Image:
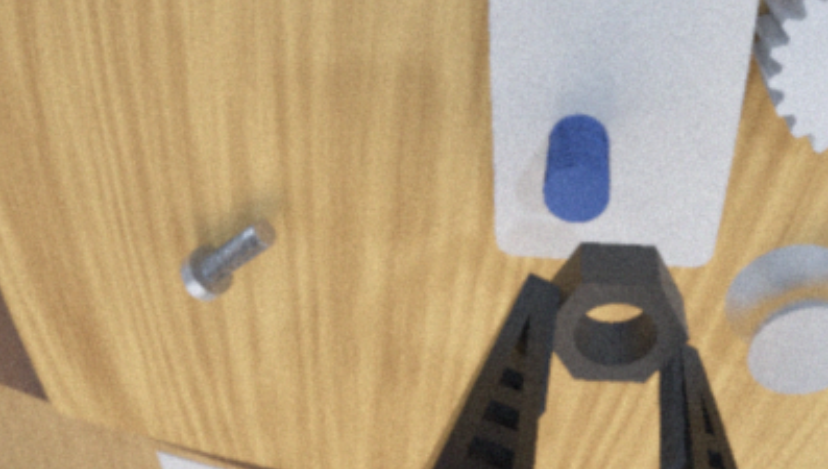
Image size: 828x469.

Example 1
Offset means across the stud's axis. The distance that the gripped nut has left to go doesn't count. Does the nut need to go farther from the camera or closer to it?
Closer to the camera, by 6 mm.
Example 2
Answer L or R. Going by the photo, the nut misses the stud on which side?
R
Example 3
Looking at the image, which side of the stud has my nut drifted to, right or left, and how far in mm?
Right, 6 mm
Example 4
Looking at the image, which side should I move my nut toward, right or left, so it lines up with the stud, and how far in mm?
Left, 6 mm
